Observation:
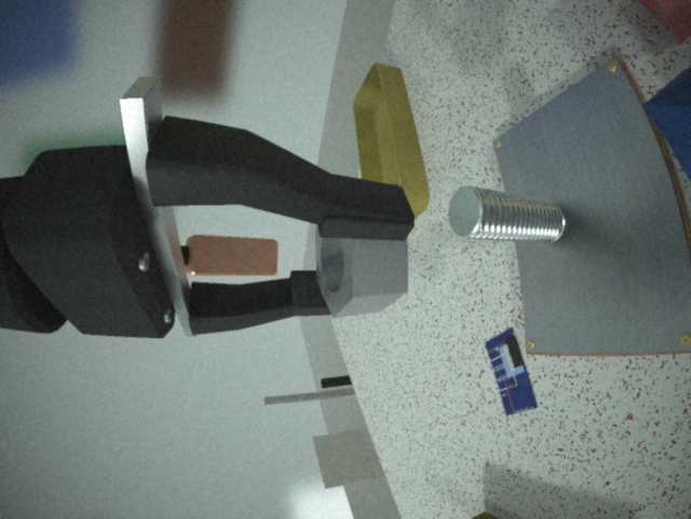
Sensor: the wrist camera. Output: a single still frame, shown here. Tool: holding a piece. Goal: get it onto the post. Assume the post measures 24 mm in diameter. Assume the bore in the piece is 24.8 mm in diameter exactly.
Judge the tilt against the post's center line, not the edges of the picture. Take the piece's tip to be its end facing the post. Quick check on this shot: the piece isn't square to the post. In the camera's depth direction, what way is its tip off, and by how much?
Away from the camera, 4°
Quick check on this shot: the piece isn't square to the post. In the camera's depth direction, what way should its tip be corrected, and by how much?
Toward the camera, 4°
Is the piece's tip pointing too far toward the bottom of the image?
No
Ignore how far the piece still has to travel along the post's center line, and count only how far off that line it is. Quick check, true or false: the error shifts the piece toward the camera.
False
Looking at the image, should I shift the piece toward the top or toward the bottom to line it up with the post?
Shift it toward the top of the image.
